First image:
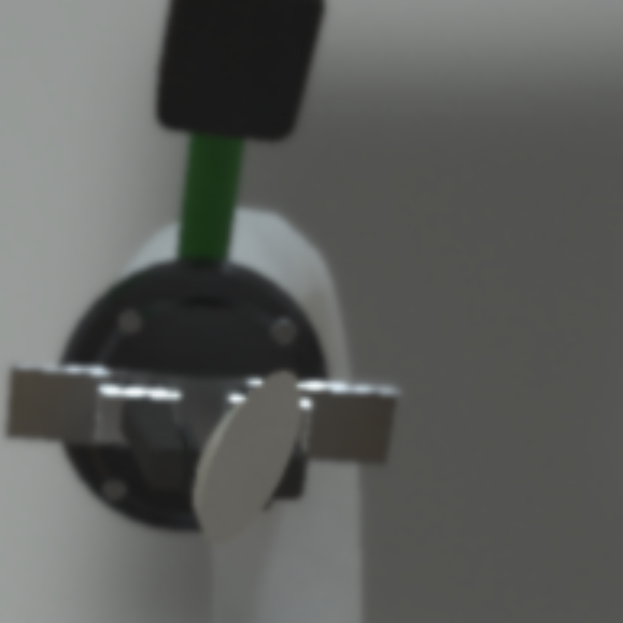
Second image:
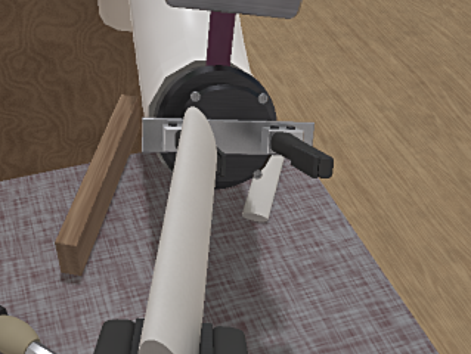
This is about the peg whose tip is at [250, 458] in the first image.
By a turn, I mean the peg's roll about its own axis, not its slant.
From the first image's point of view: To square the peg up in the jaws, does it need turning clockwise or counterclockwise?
counterclockwise
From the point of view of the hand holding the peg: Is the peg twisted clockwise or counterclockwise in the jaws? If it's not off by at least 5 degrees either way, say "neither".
counterclockwise
